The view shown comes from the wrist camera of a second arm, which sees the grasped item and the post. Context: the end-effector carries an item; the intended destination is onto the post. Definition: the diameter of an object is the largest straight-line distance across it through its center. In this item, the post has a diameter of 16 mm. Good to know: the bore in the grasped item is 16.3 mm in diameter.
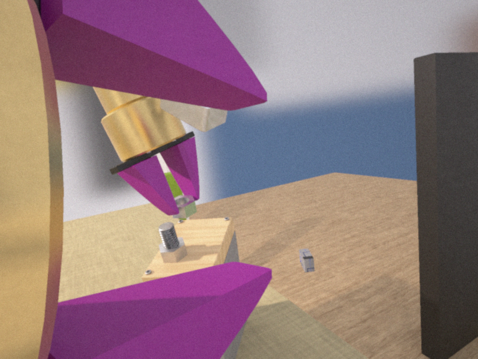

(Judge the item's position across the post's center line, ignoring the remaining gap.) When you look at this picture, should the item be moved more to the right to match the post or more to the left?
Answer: left
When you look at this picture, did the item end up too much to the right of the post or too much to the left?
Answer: right
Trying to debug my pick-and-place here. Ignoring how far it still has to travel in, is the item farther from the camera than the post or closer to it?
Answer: Farther
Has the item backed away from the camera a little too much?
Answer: Yes
